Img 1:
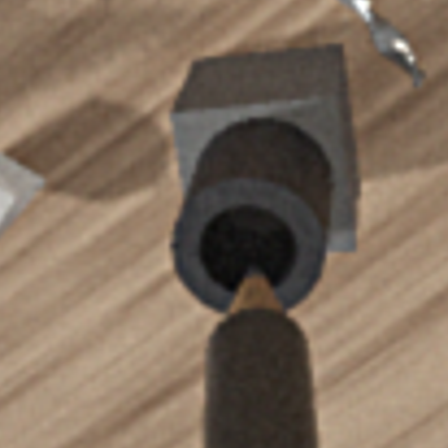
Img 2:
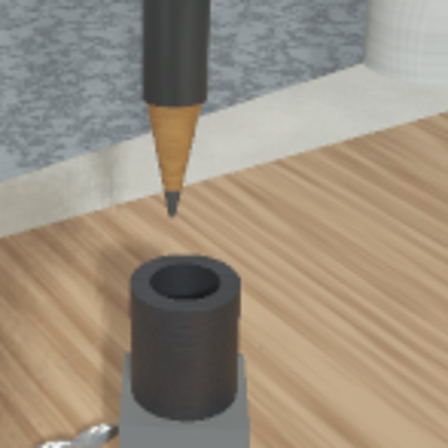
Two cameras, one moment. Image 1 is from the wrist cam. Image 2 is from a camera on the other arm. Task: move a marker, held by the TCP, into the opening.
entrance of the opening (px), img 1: (247, 250)
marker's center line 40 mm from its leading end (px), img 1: (259, 412)
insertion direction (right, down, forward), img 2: [0.05, 0.87, 0.50]
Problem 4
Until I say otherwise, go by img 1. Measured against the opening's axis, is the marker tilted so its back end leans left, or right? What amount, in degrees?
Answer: right, 6°
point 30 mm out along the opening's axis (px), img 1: (226, 342)
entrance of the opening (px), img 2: (185, 281)
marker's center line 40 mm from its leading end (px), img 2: (175, 21)
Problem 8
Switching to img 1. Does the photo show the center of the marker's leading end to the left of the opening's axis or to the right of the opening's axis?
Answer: right
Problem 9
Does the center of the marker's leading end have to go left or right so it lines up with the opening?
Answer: left
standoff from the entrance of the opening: 13.9 mm
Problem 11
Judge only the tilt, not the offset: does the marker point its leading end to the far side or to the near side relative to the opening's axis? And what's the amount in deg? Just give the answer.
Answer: far side, 1°
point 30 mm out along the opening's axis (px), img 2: (186, 150)
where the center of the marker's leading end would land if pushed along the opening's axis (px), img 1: (263, 231)
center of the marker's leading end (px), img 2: (171, 216)
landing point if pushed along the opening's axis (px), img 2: (171, 274)
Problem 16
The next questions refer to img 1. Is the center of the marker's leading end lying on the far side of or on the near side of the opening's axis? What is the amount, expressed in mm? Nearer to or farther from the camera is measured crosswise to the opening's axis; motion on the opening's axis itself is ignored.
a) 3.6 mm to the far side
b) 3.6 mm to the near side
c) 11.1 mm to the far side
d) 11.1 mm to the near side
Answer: b
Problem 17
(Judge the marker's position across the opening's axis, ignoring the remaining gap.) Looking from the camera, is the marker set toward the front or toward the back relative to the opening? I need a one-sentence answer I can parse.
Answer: It is set toward the front.
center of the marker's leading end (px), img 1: (254, 270)
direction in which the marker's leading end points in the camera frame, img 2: [0.03, 0.91, 0.41]
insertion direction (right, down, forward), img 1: [0.12, -0.19, 0.98]
